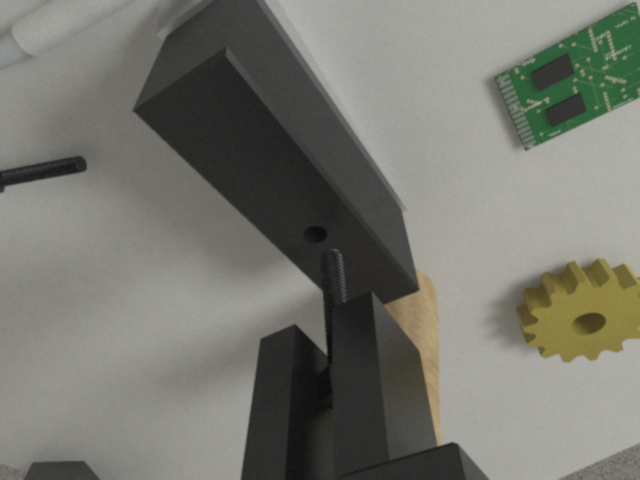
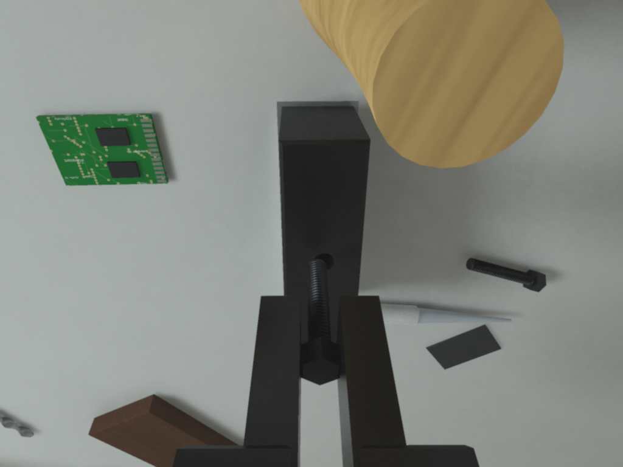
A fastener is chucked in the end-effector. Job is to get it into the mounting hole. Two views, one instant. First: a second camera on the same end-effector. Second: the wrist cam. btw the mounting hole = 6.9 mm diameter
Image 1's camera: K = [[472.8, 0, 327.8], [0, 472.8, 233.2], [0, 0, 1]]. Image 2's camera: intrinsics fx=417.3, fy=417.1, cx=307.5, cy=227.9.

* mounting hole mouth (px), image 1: (315, 234)
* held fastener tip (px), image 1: (330, 255)
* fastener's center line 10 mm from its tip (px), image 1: (333, 284)
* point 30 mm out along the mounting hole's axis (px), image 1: (318, 327)
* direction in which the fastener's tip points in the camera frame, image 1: [-0.06, -0.69, 0.72]
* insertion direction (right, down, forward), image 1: [-0.05, -0.71, 0.70]
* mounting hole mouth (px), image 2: (324, 261)
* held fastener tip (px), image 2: (317, 265)
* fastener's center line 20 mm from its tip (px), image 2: (318, 309)
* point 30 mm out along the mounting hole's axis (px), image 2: (331, 325)
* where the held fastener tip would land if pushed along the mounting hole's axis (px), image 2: (316, 254)
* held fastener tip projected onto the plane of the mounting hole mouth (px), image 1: (329, 237)
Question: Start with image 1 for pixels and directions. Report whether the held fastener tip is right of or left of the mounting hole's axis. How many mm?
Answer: 3.9 mm right
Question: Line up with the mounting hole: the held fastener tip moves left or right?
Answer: left
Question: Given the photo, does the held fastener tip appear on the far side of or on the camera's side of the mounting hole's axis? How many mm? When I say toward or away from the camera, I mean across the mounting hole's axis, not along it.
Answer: 1.4 mm to the far side
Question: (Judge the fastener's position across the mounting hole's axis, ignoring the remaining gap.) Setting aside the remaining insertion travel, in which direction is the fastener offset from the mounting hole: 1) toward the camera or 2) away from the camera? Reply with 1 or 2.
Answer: 2
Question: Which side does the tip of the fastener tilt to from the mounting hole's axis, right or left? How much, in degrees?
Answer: 1 degree left
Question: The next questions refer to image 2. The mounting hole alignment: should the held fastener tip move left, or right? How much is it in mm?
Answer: 2.4 mm right
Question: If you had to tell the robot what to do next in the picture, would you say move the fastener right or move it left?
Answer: I'd say move it right.
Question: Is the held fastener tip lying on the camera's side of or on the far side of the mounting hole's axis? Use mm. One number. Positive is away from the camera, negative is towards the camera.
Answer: -3.5
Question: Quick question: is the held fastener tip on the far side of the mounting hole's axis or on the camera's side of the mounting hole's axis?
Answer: camera's side
